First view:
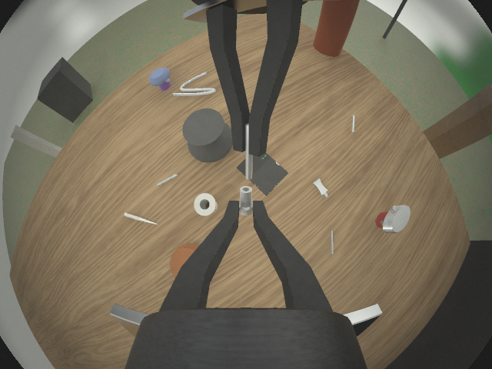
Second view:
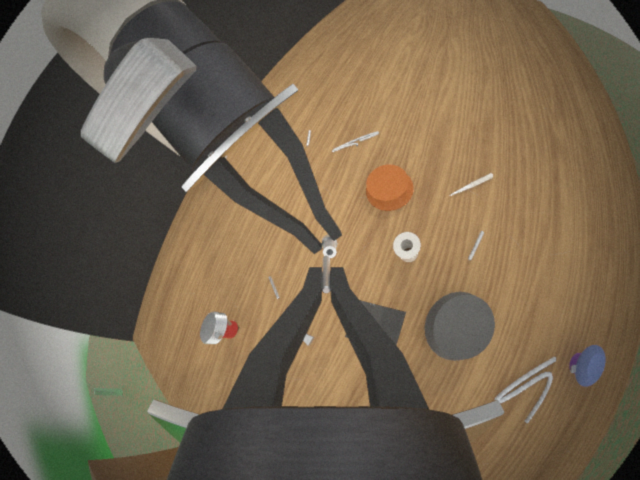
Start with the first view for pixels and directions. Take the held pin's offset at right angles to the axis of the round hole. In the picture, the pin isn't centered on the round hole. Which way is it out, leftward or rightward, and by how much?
Rightward, 2.2 mm
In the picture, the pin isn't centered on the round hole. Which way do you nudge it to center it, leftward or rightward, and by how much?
Leftward, 2.2 mm
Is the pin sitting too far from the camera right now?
No
